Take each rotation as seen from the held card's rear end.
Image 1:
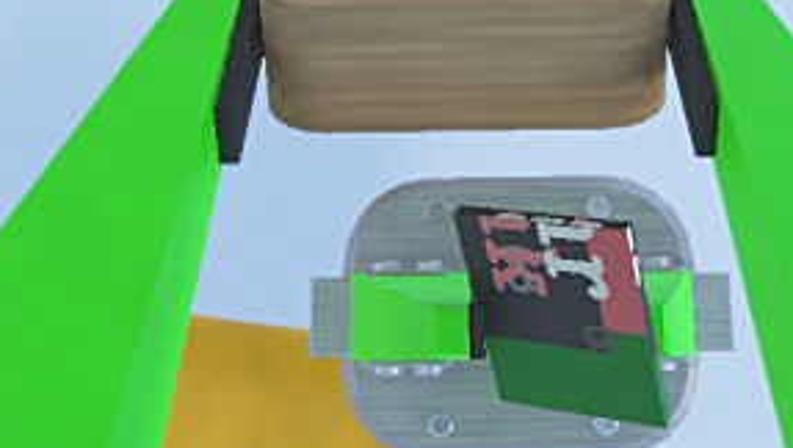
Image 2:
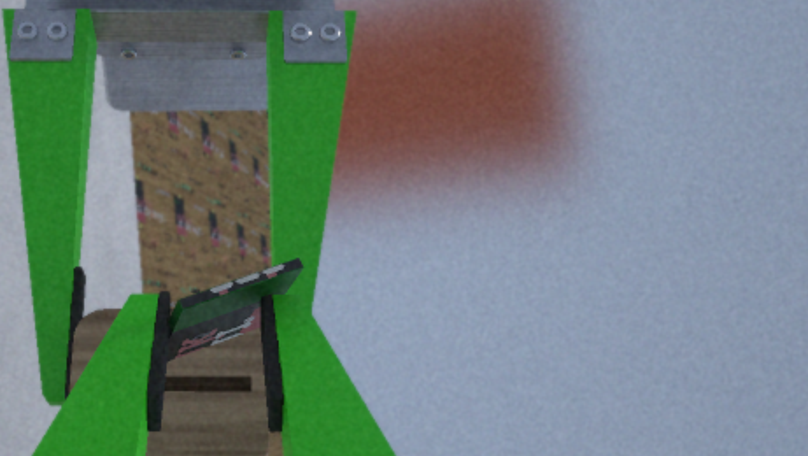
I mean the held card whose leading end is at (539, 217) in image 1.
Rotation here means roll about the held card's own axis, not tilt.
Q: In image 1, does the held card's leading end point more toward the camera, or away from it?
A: Toward
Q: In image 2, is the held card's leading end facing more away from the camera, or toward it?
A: Away
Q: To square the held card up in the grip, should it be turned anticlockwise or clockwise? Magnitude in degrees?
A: Clockwise, 24°
